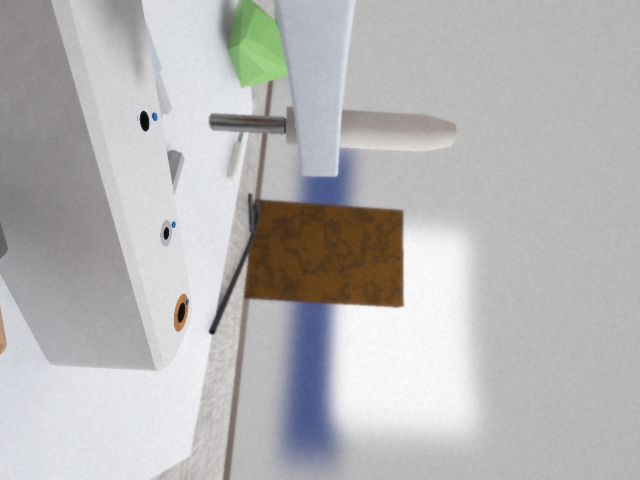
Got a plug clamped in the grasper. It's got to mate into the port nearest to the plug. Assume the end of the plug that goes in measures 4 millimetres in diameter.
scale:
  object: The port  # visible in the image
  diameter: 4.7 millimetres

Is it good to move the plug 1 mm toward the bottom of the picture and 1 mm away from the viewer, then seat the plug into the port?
Not yet. Swing the plug's rear end 2 degrees toward the viewer, pivoting on its leading end. Then make that move, and slide it straight in.
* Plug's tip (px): [210, 121]
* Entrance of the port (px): [144, 121]
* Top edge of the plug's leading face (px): [209, 115]
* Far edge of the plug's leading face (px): [211, 122]
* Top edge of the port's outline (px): [143, 110]
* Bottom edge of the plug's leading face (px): [210, 128]
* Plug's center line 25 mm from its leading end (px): [316, 127]
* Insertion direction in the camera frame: [-1.00, -0.07, -0.04]
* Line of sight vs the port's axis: 64 degrees
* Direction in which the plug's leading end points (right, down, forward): [-1.00, -0.03, -0.07]
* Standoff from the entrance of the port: 16 mm
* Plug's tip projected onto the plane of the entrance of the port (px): [142, 116]
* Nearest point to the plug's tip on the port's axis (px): [211, 126]
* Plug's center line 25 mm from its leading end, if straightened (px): [315, 130]
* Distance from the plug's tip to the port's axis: 1 mm
